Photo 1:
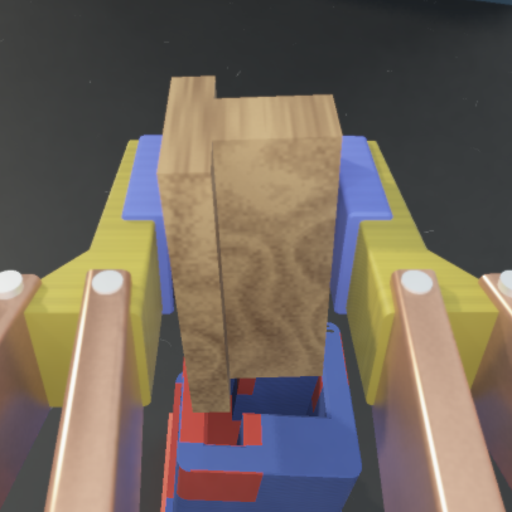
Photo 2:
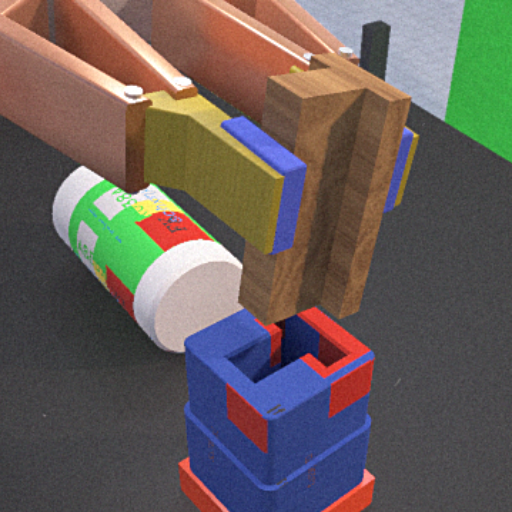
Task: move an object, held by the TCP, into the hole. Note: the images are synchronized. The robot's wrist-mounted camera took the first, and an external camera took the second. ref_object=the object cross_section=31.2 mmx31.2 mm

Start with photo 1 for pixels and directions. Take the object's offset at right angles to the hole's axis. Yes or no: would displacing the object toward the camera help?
No

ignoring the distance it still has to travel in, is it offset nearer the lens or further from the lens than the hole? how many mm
nearer the lens, 2 mm
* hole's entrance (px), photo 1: (267, 387)
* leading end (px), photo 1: (257, 353)
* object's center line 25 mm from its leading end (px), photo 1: (255, 287)
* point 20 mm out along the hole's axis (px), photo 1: (277, 344)
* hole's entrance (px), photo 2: (279, 347)
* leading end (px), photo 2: (290, 299)
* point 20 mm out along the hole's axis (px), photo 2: (280, 300)
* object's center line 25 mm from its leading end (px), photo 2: (302, 231)
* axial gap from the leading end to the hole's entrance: 17 mm
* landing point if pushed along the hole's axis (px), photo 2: (288, 339)
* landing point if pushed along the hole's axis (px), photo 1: (249, 390)

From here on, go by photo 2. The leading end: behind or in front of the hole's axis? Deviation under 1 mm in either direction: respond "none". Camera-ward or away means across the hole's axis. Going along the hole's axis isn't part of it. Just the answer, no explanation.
behind

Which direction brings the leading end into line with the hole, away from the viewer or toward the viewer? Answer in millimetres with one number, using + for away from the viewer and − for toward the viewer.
-4

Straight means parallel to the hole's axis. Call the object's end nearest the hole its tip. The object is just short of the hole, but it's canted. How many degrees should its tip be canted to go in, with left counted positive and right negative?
-7°

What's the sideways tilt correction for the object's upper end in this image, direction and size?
Left, 7°

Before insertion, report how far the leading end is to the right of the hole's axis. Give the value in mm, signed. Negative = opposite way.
3
